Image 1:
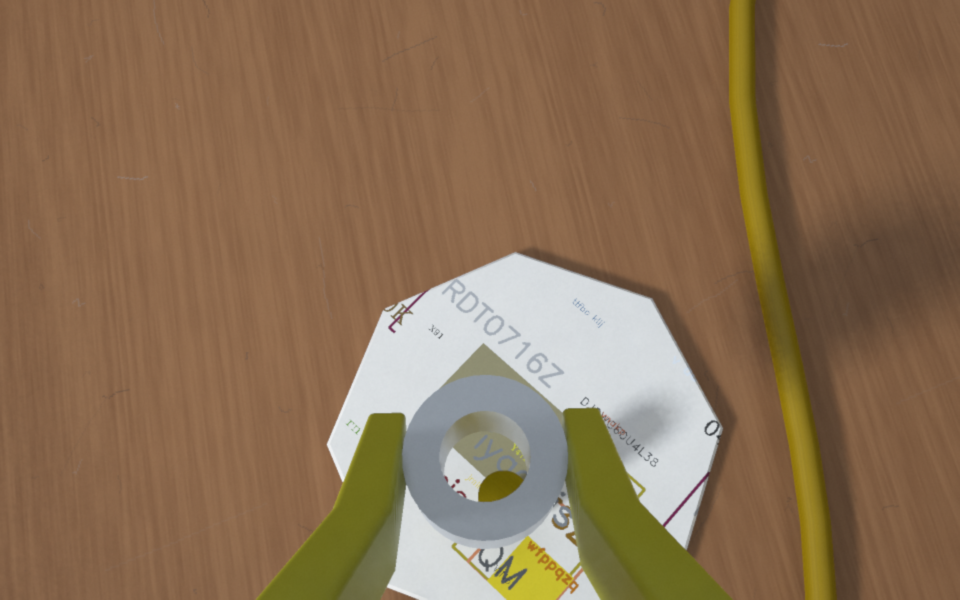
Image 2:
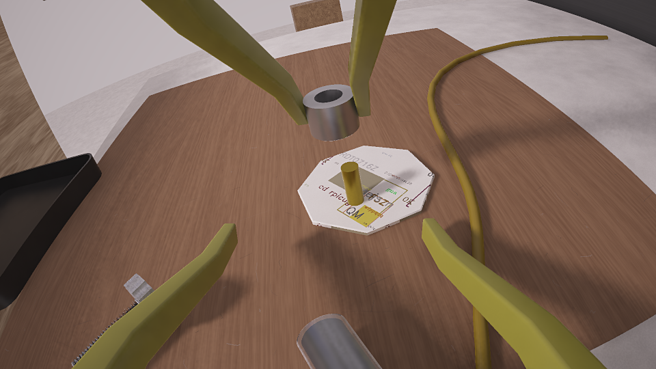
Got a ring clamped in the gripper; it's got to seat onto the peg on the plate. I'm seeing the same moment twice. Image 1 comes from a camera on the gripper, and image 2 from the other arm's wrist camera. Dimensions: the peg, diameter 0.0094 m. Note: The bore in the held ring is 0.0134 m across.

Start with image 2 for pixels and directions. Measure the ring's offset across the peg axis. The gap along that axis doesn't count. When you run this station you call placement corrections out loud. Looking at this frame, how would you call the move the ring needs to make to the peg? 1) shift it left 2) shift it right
2
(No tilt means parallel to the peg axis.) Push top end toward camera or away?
away
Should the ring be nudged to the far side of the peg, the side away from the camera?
No
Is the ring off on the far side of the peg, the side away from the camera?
Yes
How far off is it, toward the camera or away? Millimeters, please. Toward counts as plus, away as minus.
-1 mm
